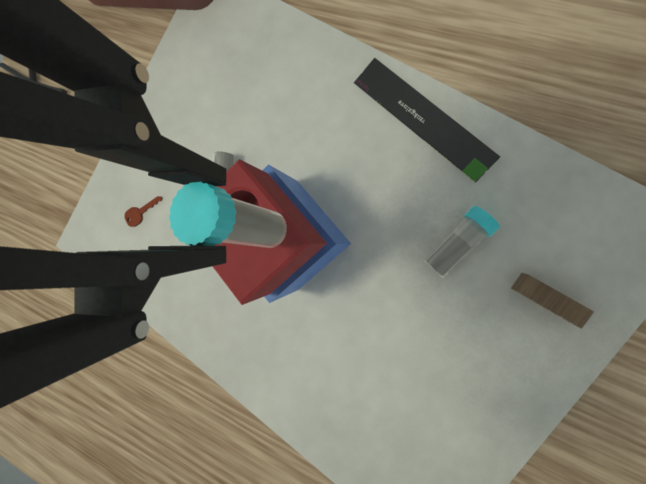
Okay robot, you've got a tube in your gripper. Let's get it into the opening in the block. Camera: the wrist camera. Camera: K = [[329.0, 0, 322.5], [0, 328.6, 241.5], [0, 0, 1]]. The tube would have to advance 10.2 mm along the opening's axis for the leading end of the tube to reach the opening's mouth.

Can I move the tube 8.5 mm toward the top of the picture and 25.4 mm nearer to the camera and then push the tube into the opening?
Not yet. That move goes the wrong way. Tilt the tube's tail end 3 degrees toward the bottom of the picture and 9 degrees nearer to the camera, pivoting on its tip. Shift the tube 8.5 mm toward the top of the picture and 25.4 mm further from the camera. Then guide it straight in.
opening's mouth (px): (239, 209)
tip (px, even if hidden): (271, 229)
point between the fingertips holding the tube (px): (209, 216)
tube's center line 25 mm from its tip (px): (242, 223)
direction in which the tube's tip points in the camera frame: [0.39, 0.08, 0.92]
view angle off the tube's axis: 32 degrees
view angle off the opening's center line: 29 degrees
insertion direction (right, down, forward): [0.24, 0.00, 0.97]
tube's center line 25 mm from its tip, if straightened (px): (249, 227)
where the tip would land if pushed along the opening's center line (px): (278, 230)
